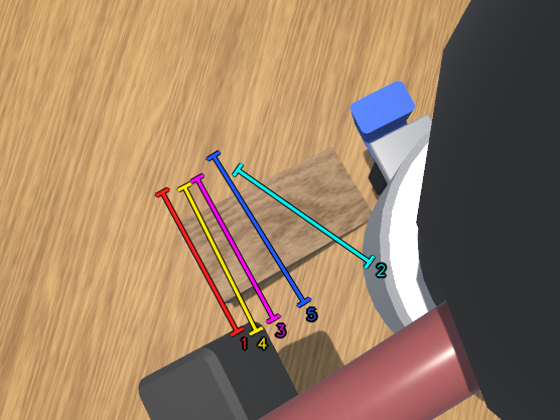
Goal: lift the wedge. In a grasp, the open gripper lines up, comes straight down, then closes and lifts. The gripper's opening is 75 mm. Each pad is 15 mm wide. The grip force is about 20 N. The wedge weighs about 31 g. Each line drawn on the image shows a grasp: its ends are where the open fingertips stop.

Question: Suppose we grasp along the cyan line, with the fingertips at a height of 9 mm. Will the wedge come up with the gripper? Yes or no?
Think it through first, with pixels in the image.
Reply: Open fingertips: (237, 169) and (369, 261)
Way in: clear.
The fingers overlap it by 10 mm from their tips.
They meet a corner or a slope.
That's too steep for friction to hold.
Answer: No
